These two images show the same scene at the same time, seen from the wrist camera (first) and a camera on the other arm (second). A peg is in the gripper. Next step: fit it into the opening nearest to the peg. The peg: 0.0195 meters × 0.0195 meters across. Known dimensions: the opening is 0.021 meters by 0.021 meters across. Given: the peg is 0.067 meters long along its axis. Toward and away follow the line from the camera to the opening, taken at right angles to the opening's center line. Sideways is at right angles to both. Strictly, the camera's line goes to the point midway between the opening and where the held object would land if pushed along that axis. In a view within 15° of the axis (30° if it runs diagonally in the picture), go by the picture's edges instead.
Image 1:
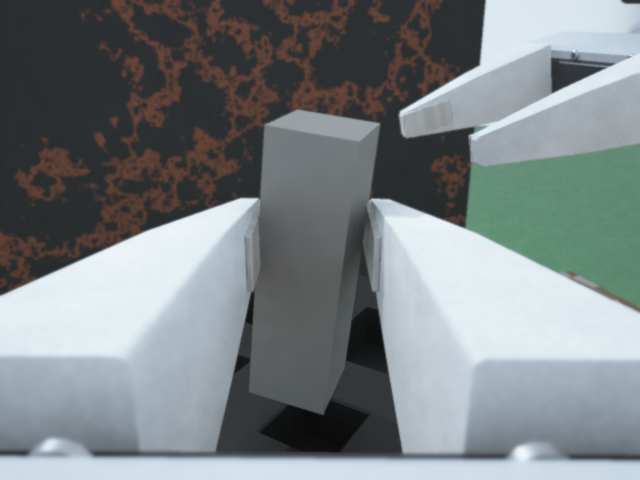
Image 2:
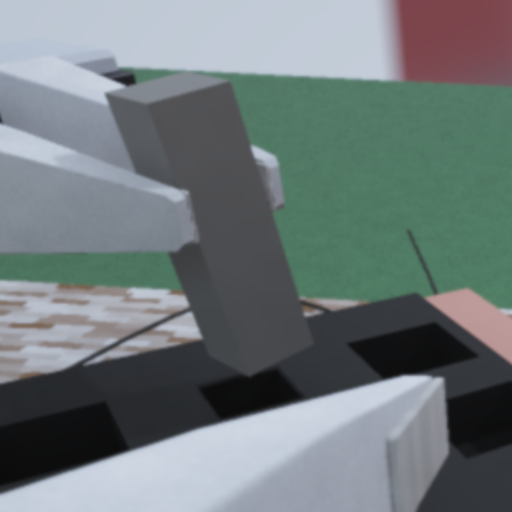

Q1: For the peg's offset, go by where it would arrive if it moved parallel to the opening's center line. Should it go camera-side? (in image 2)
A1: Yes.
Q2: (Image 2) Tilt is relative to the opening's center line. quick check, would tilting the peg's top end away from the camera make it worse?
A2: no
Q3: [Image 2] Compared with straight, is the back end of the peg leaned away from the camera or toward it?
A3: Toward the camera
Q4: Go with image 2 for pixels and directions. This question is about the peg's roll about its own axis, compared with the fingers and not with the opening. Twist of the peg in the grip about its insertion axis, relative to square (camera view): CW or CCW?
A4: CW
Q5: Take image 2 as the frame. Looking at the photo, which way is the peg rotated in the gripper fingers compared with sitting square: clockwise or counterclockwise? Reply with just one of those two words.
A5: clockwise
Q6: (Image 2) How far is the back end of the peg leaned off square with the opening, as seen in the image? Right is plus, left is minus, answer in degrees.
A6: -7°
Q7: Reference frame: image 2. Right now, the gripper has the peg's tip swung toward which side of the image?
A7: Right
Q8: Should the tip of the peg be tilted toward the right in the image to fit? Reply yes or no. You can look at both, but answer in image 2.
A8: no
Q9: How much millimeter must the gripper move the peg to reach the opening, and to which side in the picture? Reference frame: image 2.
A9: 4.9 mm to the left
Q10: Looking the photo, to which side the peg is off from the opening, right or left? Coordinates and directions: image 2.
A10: Right
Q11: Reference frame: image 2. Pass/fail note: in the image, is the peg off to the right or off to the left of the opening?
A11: Off to the right
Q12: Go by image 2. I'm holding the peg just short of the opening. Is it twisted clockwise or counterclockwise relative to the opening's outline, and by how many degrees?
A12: Counterclockwise, 14 degrees.
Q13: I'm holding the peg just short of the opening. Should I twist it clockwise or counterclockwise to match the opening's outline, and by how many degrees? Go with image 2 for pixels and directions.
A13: Clockwise, 14 degrees.
